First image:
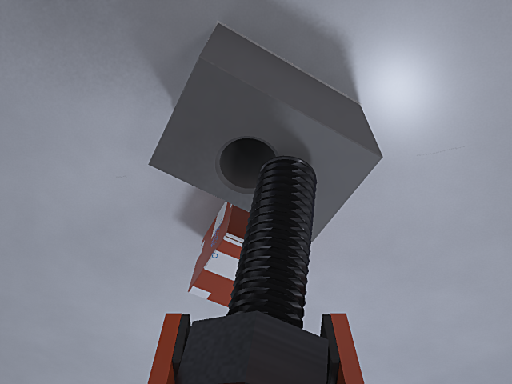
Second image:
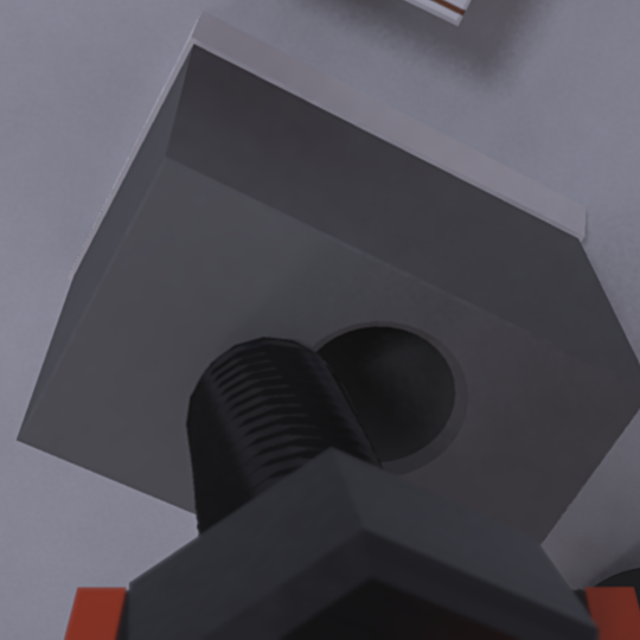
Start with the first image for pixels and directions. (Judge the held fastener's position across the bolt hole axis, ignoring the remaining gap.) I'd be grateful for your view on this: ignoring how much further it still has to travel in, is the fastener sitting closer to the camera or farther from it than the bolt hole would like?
farther
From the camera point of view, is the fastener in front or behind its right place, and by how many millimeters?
Behind, 1 mm
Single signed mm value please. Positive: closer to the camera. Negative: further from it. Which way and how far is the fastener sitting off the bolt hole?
-1
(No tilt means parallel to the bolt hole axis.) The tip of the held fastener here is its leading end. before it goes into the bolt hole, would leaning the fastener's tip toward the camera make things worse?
yes
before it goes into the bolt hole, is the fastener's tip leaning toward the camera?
yes
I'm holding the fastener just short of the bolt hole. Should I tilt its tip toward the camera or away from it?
Away from the camera.
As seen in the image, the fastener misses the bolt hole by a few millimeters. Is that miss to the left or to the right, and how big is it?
To the right, 14 mm
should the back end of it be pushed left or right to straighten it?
right
